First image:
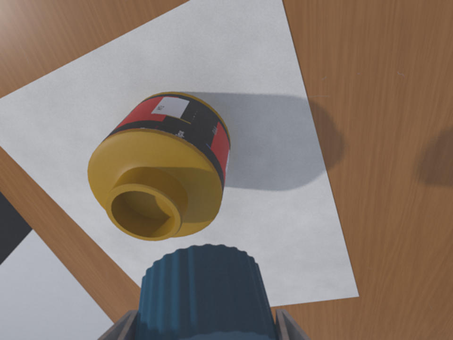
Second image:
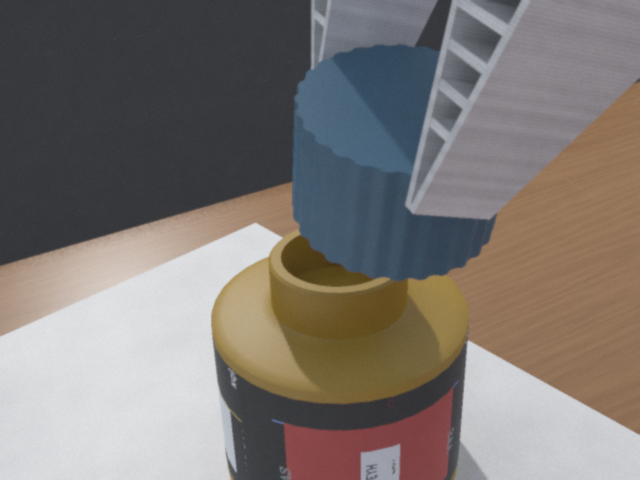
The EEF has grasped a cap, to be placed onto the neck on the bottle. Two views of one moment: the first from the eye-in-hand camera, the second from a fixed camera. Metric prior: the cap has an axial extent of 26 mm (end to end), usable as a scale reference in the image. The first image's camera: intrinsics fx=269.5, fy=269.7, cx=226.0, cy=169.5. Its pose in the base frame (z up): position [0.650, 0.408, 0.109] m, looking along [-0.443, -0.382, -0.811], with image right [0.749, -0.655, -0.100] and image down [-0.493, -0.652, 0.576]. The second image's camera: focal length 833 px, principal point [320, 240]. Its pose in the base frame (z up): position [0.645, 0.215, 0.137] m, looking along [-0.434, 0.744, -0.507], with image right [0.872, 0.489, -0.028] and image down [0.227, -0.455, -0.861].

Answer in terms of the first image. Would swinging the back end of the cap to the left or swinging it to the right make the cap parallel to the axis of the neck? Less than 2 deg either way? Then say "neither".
Left
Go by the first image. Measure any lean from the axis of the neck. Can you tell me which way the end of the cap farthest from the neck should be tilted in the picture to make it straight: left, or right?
Left
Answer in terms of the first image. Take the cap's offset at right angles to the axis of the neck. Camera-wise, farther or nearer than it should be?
Nearer
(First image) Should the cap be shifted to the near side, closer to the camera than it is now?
No
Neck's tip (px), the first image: [143, 215]
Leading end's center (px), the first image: [202, 282]
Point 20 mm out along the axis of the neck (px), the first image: [125, 252]
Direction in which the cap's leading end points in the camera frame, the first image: [-0.15, -0.58, 0.80]
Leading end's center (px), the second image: [392, 207]
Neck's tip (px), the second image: [338, 254]
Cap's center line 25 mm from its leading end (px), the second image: [406, 105]
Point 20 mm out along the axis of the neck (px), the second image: [336, 184]
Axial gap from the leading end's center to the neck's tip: 29.7 mm
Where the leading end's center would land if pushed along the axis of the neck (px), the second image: [390, 325]
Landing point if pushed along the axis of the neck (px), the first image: [214, 220]
